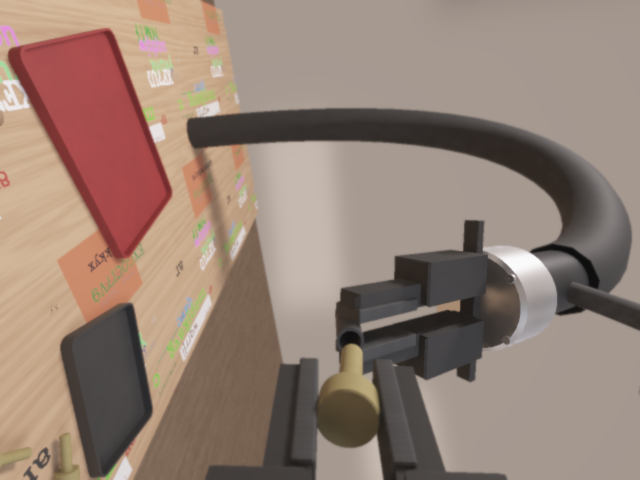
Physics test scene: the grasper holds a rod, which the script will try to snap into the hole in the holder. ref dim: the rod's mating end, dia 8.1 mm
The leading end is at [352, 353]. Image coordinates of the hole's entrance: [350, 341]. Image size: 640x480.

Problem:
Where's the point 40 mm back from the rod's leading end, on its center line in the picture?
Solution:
[347, 419]

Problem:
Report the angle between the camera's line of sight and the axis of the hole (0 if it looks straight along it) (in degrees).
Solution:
22.1 degrees

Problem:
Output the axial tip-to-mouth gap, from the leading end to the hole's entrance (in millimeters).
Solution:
10.9 mm

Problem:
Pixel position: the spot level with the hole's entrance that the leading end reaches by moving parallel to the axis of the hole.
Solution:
[350, 342]

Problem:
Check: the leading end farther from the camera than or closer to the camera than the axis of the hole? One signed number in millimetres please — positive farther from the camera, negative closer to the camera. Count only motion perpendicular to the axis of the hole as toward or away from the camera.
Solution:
0.3

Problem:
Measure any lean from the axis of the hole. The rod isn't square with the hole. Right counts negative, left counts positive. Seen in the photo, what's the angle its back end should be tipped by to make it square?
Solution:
-5.8°

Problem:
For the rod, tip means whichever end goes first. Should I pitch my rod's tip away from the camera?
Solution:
Yes.

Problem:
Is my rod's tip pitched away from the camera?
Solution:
No.
